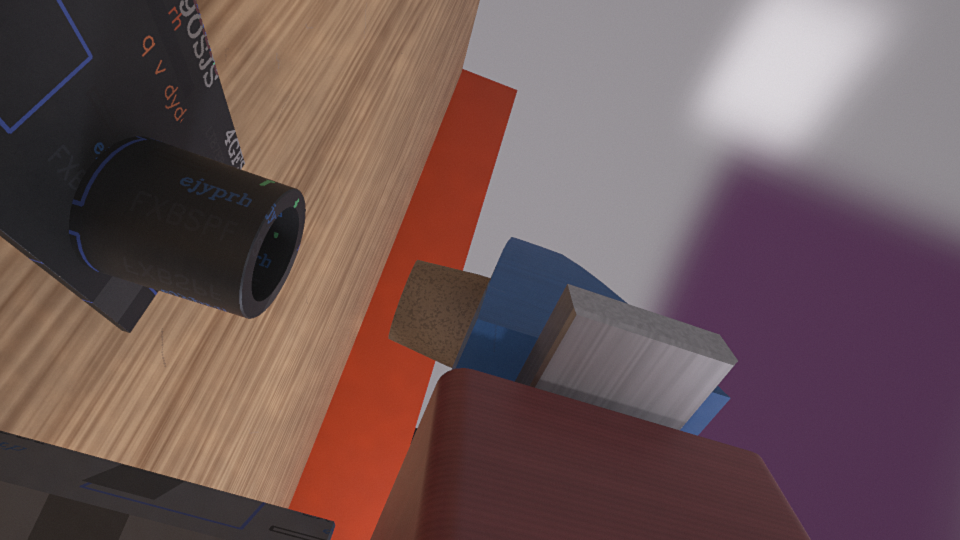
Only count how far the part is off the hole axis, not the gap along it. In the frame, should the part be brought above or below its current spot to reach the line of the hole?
Above

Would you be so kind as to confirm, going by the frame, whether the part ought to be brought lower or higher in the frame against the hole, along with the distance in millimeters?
Higher, 0.9 mm

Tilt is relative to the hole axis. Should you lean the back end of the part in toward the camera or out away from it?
away

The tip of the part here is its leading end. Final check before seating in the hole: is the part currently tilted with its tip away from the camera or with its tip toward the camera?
It is tilted with its tip 2.4° away from the camera.

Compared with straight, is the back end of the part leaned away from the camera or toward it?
Toward the camera
